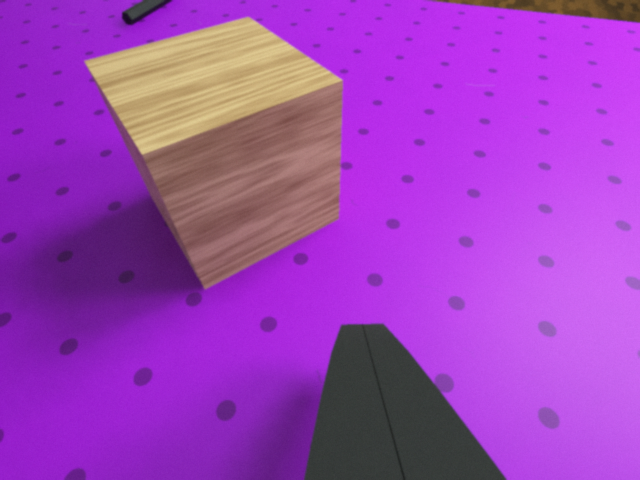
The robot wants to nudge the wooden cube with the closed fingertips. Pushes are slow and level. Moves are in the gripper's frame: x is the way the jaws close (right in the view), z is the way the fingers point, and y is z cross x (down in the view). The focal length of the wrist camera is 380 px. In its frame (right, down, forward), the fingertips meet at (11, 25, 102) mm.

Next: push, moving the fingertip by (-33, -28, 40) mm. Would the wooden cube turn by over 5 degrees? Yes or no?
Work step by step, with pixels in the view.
The push goes from (361, 334) to (256, 206).
In the view, it goes mostly up.
The center of mass is at (227, 149). Projected to the push's height, it's at (234, 180).
The push's line passes through the center of mass.
Pushing up, through the center of mass, slides it with almost no turn.
Answer: No

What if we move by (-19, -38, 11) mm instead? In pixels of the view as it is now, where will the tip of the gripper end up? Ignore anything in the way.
(288, 188)

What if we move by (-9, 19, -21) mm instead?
(330, 459)
